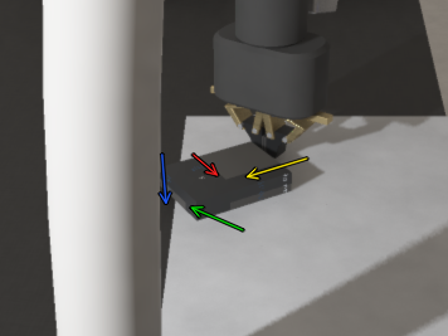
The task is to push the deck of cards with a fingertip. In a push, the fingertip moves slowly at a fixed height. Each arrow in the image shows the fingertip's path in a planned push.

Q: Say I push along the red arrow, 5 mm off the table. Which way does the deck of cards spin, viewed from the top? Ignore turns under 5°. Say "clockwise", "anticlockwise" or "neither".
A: neither
